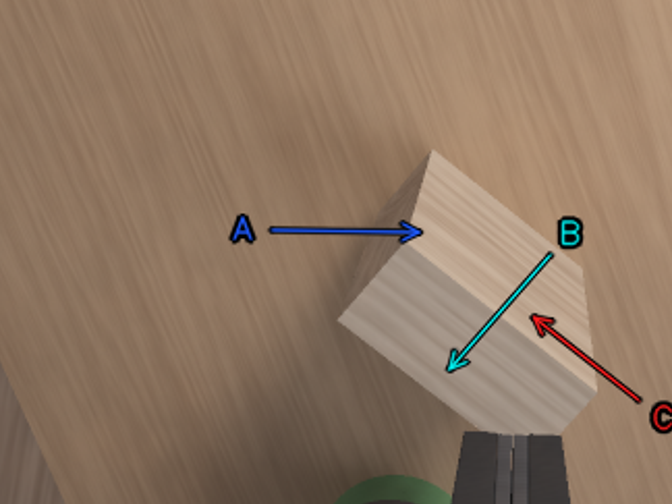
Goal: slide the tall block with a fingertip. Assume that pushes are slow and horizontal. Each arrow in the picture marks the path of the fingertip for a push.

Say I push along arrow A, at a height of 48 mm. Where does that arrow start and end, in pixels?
From (271, 230) to (418, 232)

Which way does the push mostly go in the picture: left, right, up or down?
right

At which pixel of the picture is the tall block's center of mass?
(475, 290)

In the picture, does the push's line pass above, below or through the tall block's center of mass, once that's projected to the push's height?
Above it

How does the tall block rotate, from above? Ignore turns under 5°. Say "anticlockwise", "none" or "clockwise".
clockwise
